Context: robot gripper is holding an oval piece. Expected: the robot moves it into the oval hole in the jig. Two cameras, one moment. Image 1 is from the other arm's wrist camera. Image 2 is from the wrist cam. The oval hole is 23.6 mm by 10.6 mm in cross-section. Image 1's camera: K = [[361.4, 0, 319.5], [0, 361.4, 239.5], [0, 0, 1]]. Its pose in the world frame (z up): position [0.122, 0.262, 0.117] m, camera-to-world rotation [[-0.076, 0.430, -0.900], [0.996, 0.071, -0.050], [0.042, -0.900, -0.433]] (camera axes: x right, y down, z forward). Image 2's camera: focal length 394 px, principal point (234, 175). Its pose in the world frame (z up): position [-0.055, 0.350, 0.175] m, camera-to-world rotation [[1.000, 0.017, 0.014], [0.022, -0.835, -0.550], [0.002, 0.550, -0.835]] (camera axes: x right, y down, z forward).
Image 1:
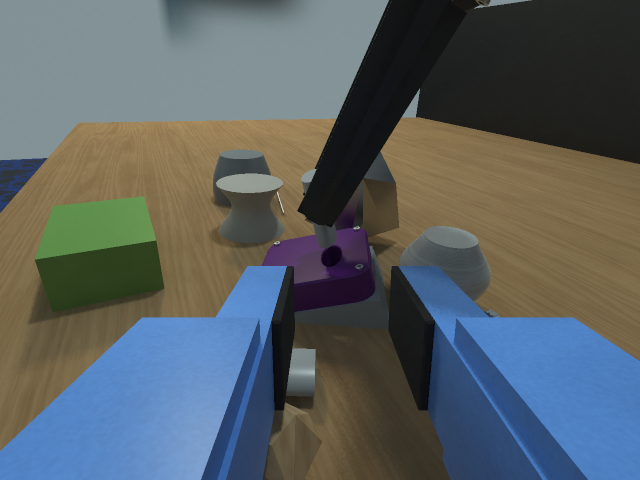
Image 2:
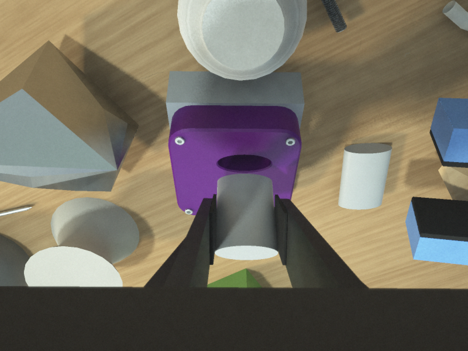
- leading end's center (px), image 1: (327, 238)
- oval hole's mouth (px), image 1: (331, 255)
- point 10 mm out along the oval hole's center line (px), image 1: (327, 238)
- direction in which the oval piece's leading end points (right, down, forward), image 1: [0.23, 0.88, 0.41]
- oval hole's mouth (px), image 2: (244, 163)
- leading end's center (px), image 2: (244, 181)
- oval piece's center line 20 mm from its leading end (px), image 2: (245, 220)
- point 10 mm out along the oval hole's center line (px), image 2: (244, 181)
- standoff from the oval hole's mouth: 10.3 mm
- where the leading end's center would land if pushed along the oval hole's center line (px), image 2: (244, 163)
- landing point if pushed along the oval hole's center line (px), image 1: (331, 255)
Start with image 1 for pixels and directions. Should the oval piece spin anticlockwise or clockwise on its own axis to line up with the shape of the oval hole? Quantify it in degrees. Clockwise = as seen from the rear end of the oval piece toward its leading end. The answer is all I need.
0.0°
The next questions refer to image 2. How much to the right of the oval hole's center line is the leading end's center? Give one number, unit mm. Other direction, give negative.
0.0
